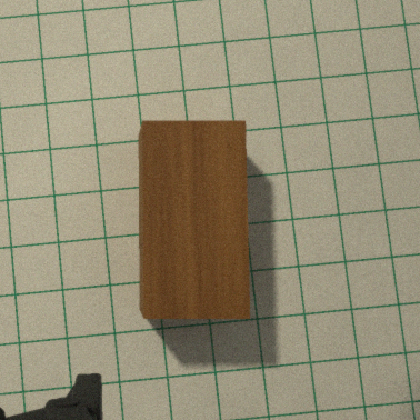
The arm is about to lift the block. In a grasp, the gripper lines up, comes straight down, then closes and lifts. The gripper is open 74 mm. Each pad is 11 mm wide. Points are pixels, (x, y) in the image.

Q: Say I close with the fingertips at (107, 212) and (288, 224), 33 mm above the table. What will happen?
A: The fingers miss it, and close on air.
